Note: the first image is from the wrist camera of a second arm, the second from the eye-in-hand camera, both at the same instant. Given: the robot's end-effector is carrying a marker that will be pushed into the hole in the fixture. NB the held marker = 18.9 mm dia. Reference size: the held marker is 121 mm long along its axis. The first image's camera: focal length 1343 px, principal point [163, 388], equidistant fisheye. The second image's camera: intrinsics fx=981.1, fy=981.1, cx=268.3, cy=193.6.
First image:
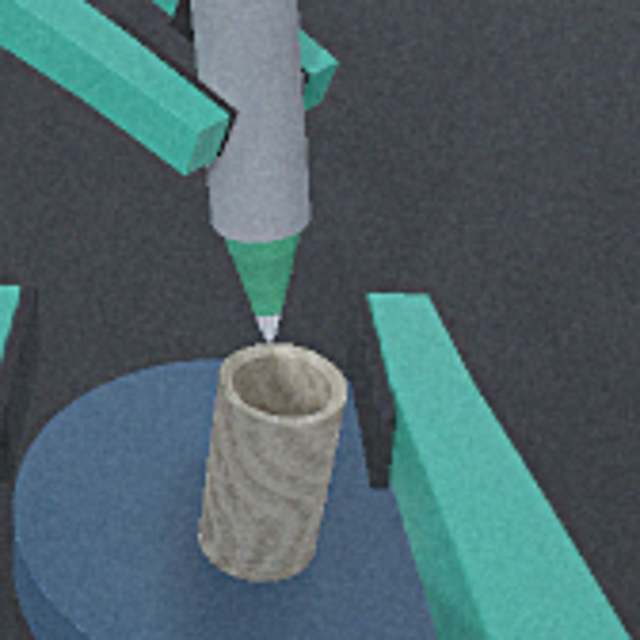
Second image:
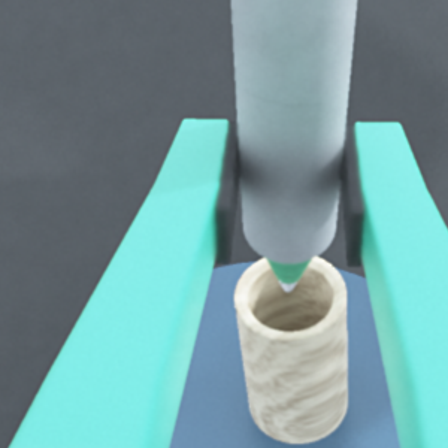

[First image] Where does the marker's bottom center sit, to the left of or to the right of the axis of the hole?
left
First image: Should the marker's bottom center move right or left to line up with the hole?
right
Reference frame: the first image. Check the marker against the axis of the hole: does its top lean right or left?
left
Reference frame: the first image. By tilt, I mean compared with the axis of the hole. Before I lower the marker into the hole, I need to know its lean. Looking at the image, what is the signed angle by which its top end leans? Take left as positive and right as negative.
11°
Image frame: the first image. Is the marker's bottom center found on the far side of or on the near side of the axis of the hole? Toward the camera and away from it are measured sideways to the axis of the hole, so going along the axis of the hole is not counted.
far side
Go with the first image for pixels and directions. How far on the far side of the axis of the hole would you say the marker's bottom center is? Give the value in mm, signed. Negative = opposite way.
+2.7
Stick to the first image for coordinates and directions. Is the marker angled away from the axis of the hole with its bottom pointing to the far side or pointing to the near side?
near side
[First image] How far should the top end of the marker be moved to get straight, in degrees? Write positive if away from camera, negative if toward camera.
-3°
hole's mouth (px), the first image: [283, 381]
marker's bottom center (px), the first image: [269, 338]
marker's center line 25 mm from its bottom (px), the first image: [261, 228]
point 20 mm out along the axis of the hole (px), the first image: [296, 300]
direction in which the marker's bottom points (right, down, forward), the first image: [0.10, 0.83, 0.55]
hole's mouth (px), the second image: [290, 293]
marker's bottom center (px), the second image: [288, 287]
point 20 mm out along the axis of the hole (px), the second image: [285, 236]
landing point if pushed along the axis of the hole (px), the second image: [289, 310]
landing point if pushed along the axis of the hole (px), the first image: [264, 370]
